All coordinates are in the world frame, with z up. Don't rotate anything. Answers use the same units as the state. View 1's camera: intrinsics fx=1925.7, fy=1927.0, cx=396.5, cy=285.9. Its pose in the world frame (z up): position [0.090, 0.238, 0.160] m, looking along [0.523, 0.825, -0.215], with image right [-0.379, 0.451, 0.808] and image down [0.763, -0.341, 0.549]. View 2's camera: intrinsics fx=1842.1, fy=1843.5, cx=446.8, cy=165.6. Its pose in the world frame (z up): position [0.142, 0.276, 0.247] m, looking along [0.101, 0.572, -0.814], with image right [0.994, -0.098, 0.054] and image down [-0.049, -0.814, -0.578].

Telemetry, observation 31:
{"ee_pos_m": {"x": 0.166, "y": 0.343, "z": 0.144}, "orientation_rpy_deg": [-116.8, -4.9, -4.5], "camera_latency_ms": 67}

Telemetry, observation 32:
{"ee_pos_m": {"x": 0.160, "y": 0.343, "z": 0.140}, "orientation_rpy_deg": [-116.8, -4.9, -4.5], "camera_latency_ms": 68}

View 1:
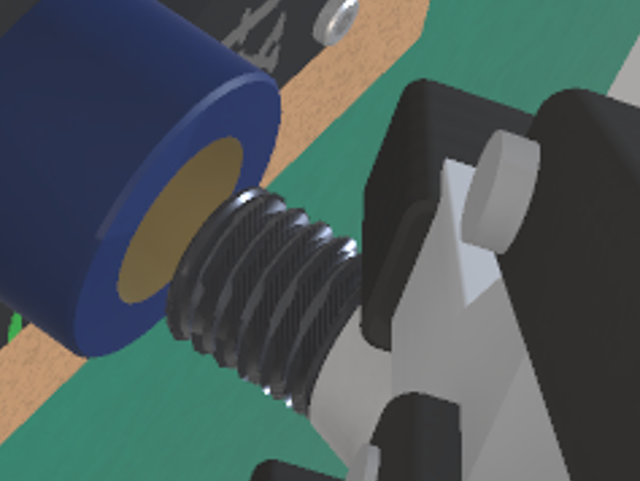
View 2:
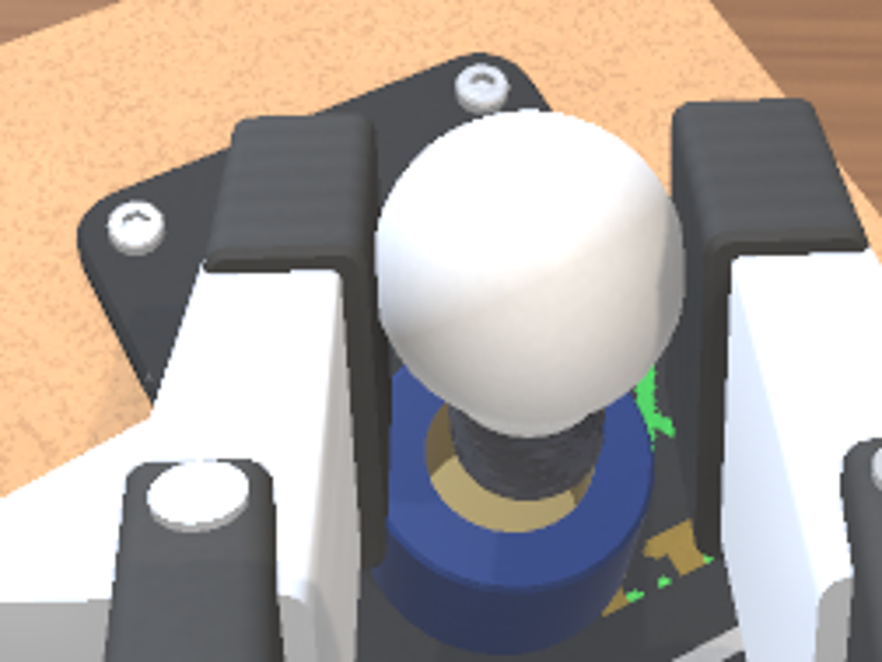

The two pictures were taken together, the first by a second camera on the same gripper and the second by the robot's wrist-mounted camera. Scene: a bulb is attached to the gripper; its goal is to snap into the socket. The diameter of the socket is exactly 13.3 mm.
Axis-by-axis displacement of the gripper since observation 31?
{"x": -0.006, "y": 0.000, "z": -0.004}
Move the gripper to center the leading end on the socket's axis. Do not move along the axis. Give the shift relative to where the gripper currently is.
{"x": -0.001, "y": 0.000, "z": 0.000}
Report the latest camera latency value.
68 ms
